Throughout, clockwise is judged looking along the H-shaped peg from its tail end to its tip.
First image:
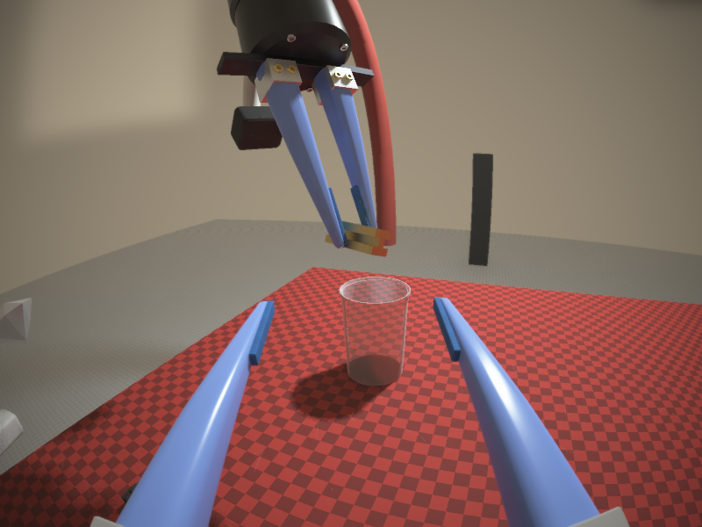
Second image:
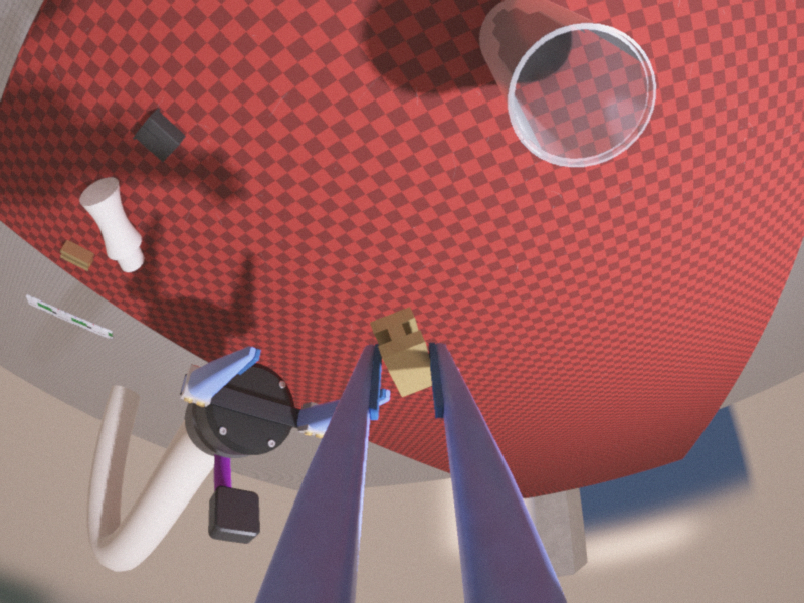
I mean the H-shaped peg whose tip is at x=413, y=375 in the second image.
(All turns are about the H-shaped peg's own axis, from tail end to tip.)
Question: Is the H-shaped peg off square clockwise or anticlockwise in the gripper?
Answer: anticlockwise
